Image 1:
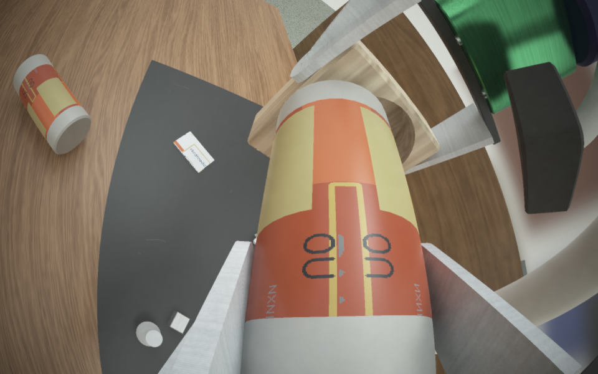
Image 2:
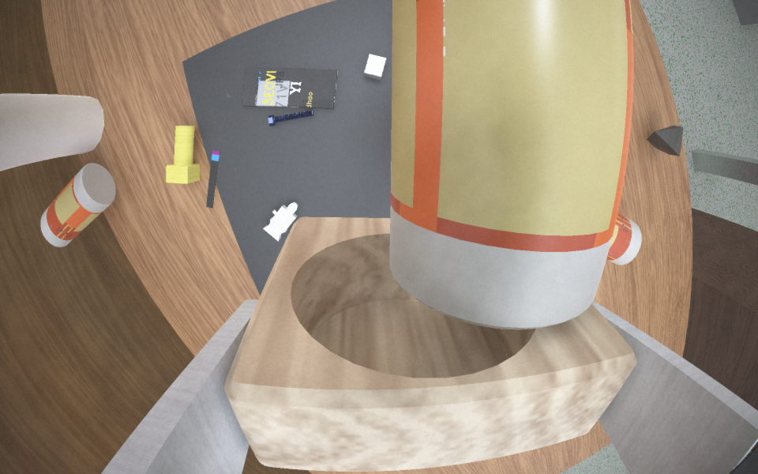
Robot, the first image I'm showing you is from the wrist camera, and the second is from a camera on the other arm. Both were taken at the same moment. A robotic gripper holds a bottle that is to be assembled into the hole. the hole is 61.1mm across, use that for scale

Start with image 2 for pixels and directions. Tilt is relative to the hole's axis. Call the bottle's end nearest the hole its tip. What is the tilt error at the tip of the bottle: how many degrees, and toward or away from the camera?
2° toward the camera
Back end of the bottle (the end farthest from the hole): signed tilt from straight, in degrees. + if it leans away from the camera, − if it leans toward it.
2°
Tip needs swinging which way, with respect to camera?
Away from the camera.
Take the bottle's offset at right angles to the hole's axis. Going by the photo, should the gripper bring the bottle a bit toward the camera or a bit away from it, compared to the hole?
A bit toward the camera, 10.7 mm.
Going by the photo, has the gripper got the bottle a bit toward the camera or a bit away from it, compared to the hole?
A bit away from the camera, 10.7 mm.
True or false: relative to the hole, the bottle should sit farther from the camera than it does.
False
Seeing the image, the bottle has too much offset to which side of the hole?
The right
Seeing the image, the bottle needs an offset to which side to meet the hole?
The left
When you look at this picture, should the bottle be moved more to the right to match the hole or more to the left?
left
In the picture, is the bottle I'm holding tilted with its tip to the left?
No
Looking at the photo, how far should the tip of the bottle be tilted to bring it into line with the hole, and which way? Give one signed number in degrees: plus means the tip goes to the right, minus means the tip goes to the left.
-3°
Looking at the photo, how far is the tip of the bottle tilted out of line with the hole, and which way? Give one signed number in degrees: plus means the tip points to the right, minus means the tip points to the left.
3°
